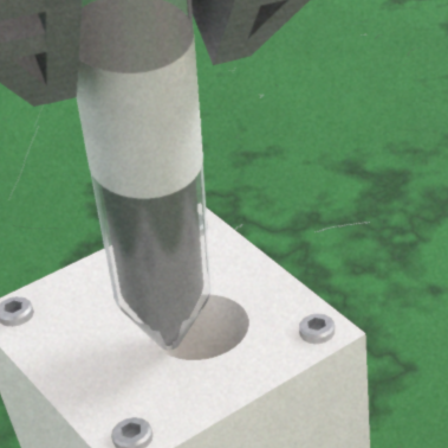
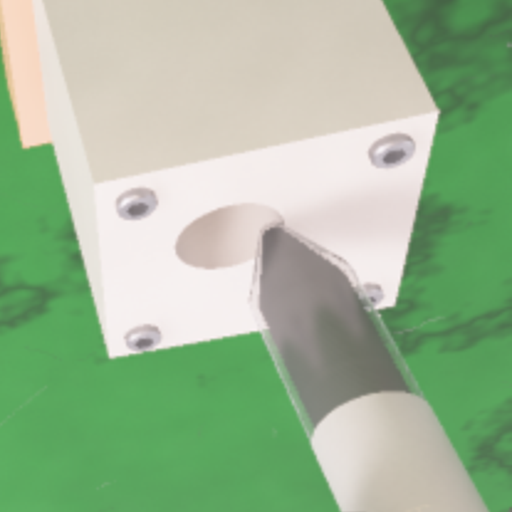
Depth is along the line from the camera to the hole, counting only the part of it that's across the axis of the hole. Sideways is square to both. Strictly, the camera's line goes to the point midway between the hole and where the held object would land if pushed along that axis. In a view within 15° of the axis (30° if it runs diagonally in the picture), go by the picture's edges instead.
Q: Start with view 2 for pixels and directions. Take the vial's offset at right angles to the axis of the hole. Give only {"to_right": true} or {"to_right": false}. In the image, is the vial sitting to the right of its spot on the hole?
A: {"to_right": true}
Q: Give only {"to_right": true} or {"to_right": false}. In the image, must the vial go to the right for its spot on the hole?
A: {"to_right": false}
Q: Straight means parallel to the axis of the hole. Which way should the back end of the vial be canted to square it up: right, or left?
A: It should be canted left.
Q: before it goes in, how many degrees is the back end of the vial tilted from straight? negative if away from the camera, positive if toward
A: +10°
